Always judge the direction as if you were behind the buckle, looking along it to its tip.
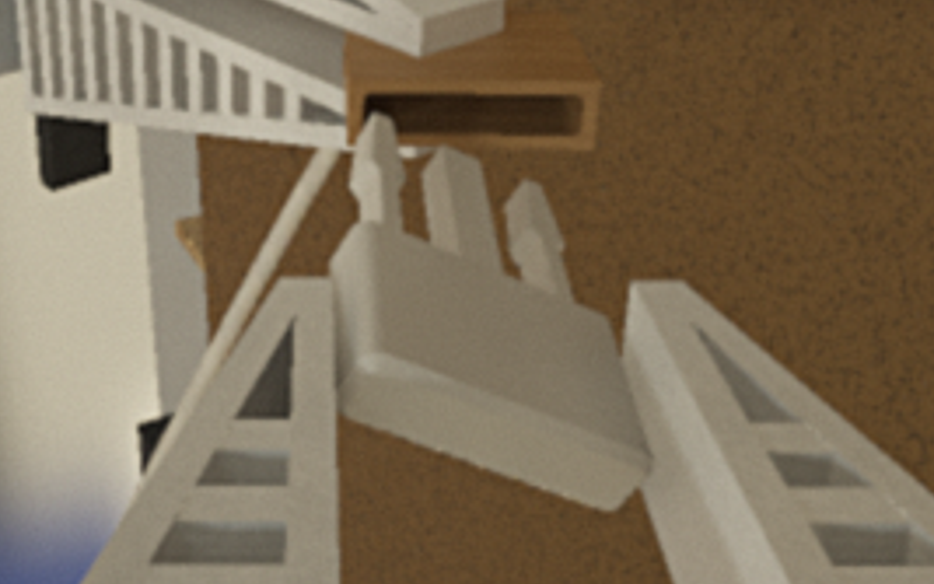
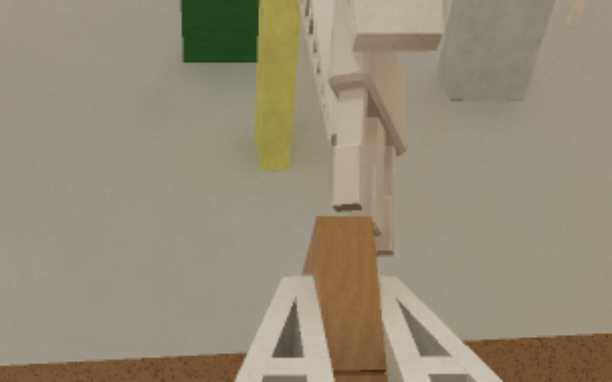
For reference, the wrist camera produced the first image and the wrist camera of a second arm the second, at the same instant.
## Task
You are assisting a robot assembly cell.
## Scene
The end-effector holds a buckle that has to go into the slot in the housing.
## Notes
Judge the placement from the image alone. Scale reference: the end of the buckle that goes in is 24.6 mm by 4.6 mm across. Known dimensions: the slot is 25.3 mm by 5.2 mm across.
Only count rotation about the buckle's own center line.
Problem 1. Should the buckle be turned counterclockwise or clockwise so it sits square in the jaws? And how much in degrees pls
Counterclockwise, 26°

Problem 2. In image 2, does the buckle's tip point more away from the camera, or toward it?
Toward
